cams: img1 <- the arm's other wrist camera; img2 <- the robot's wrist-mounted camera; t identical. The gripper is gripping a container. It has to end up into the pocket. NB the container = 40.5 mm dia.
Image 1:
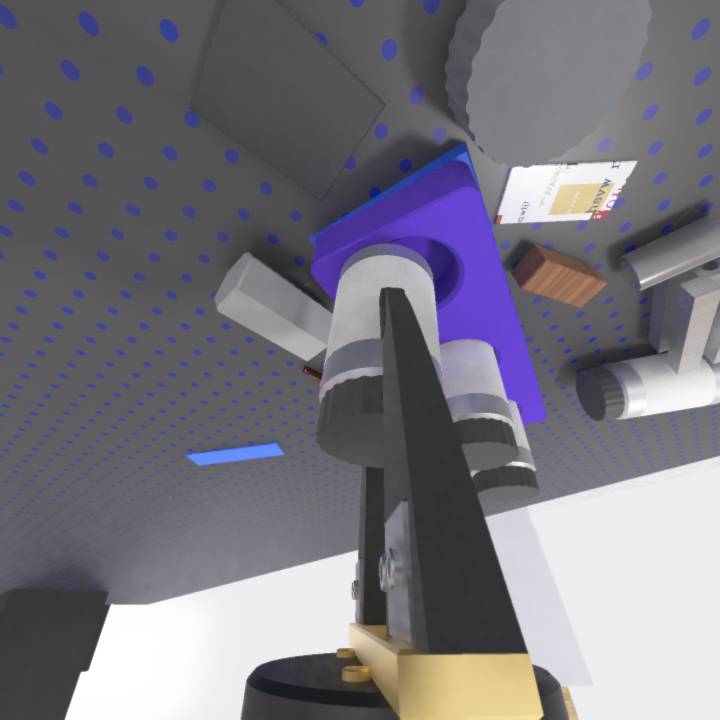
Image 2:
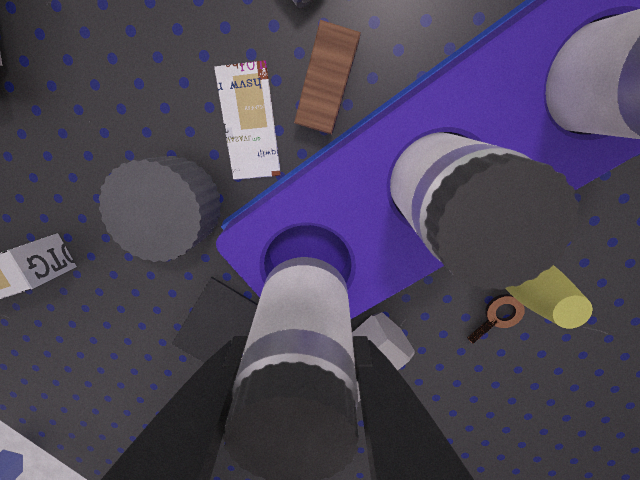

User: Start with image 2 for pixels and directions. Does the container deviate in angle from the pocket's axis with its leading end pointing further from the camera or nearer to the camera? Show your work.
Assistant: If it were straight, the container would be seen about 31° from end-on
It's seen about 34° from end-on
Its rear end leans 34 - 31 = 3° further from the camera, so its leading end points nearer to the camera
Final answer: Nearer
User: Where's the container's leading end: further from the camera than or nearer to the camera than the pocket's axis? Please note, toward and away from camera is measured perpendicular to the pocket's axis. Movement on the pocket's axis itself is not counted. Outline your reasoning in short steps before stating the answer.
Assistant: Image 2: leading end at [305, 291], pocket at [307, 268]
Image 1: leading end at [385, 281], pocket at [411, 282]
Let g be the gap along the axis, d the offset away from image 2's camera, and s the offset to the right in image 2
s ≈ 0.1 mm
In image 2 it looks 11.6 mm out along the axis: 0.46 g + 0.89 d = 11.6
In image 1 it looks -1.6 mm out along the axis: 0.65 g - 0.28 d + 0.71 s = -1.6
Solving: g = 2.5 mm, d = 11.7 mm
Final answer: Further
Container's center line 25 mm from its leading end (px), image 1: [384, 322]
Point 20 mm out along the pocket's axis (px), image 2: [305, 289]
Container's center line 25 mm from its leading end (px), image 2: [302, 325]
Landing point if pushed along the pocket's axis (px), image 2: [305, 289]
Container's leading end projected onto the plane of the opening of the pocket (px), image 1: [385, 278]
